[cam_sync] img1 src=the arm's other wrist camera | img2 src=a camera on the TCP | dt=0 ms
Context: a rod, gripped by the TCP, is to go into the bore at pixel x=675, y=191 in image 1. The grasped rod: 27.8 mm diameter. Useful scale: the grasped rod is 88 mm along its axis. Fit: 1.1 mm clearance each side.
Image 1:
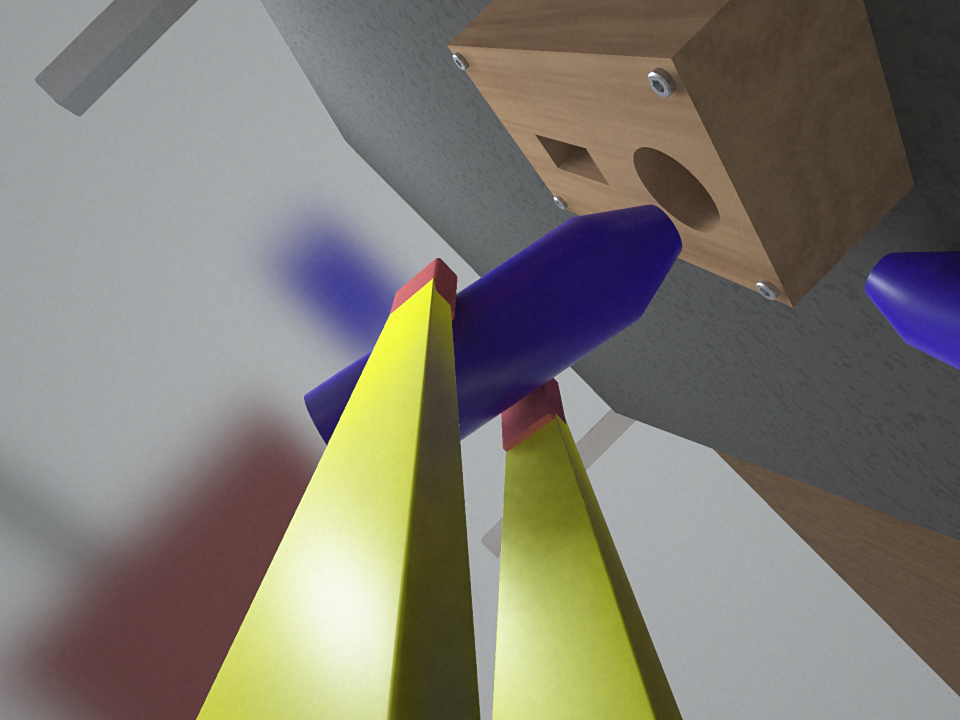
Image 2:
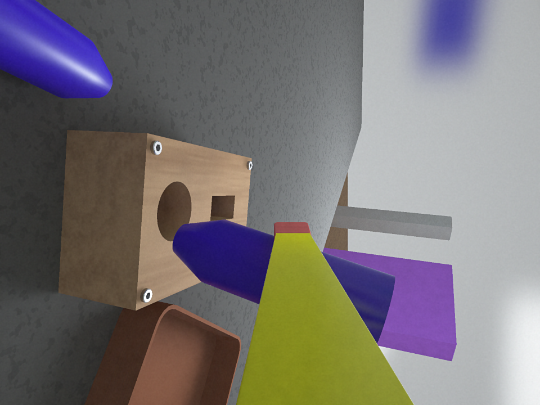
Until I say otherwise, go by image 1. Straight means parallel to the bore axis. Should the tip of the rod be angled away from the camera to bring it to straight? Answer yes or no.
no
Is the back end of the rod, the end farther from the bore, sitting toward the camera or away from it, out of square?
Toward the camera
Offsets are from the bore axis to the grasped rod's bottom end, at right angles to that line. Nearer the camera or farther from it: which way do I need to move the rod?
Farther from it.
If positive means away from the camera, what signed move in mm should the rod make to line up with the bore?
+21 mm
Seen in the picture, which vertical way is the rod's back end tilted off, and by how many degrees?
Up, 11°
